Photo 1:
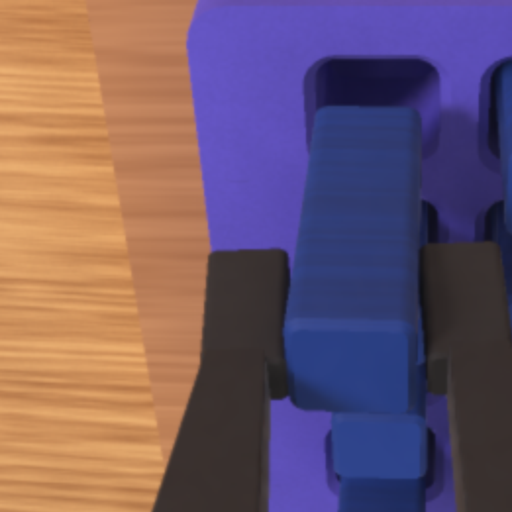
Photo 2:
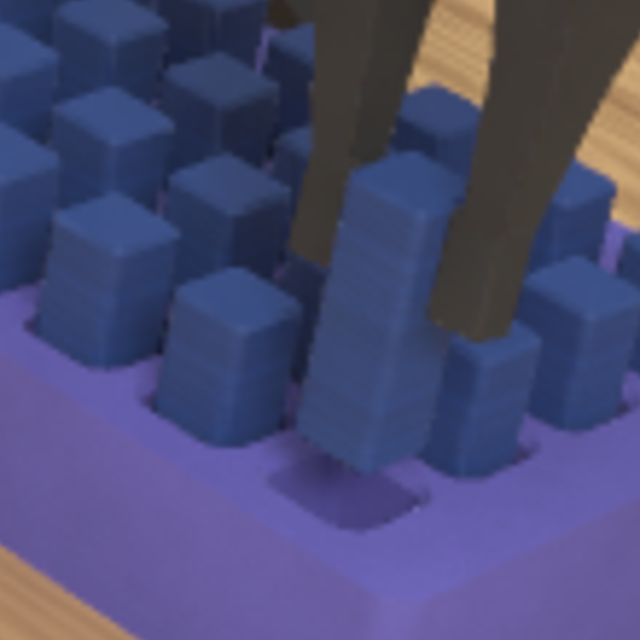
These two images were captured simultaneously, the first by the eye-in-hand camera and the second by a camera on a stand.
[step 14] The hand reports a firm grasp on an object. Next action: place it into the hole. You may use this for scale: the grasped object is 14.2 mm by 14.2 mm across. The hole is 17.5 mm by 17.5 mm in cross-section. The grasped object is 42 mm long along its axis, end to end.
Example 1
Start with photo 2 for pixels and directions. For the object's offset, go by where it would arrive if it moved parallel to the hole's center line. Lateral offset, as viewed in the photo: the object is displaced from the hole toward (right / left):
Right
